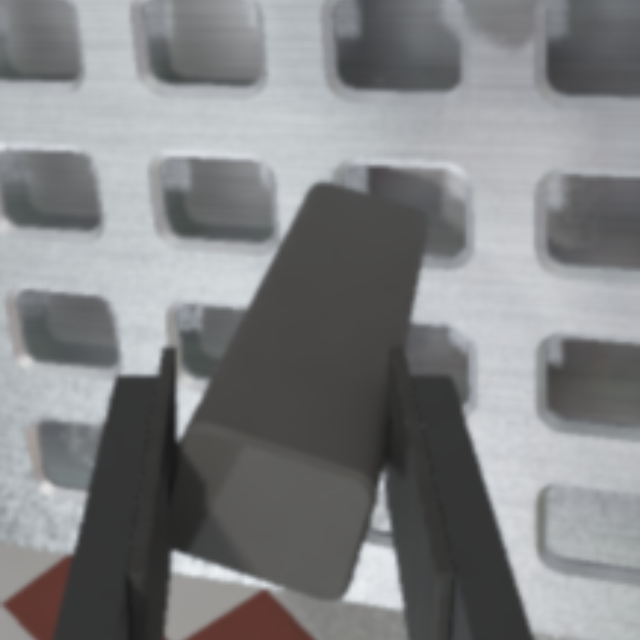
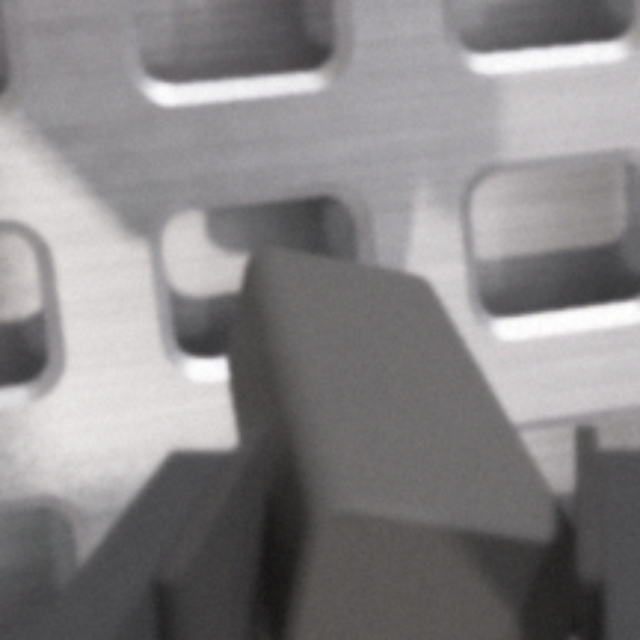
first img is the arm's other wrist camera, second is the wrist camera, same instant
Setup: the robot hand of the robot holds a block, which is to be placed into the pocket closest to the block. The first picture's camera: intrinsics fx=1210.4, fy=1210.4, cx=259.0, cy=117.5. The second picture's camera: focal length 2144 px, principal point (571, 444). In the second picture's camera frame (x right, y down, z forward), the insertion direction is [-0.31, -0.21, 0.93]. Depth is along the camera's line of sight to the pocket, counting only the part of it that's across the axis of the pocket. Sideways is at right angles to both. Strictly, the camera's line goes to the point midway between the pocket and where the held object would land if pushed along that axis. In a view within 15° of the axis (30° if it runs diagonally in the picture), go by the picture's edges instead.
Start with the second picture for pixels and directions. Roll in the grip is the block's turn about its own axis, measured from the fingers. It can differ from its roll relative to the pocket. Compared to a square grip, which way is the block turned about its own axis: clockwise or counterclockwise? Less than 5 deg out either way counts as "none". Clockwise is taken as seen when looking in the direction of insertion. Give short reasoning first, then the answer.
Across its leading end, its midline runs from (240, 314) to (418, 346)
Square in the fingers, that would run from (239, 335) to (420, 325)
So it's rolled about 13° clockwise
Answer: clockwise
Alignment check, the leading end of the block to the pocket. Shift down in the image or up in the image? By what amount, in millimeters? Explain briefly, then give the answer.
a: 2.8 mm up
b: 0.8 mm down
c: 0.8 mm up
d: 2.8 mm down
Leading end at (330, 330), pocket at (267, 280)
Gap along the axis ≈ 15.9 mm
Pushed straight in, it lands at (298, 306)
Its miss has a component of 27.1 px down in the image
Scale that way ≈ 9.59 px/mm
Offset = 27.1 / 9.59 = 2.8 mm
Answer: a
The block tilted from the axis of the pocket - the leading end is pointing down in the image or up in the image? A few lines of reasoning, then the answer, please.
Leading end at (330, 330)
50 mm back along its center line: (391, 498)
If it were straight, that would be at (470, 434)
The difference has a component of 60.2 px down in the image
At about 12.94 px/mm, that's 60.2 / 12.94 = 4.7 mm
Its rear end leans asin(4.7 / 50) = 5° that way, so its leading end points up in the image
Answer: up
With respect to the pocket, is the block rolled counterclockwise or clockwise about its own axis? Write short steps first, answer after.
Across its leading end, its midline runs from (240, 314) to (418, 346)
Matched to the pocket, that would run from (239, 340) to (420, 320)
So it's rolled about 17° clockwise
Answer: clockwise
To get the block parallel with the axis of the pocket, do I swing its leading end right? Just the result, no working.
no
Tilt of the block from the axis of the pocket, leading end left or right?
right
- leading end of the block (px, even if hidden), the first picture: (360, 237)
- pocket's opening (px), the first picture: (401, 214)
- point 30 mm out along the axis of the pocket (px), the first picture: (356, 300)
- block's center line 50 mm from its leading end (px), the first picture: (306, 392)
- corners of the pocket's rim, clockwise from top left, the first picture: (339, 166), (463, 172), (465, 263), (344, 254)
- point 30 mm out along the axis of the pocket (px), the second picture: (328, 325)
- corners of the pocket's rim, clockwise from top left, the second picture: (160, 216), (355, 193), (370, 342), (179, 368)
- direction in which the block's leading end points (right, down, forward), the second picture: [-0.20, -0.30, 0.93]
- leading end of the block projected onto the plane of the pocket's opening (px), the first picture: (383, 196)
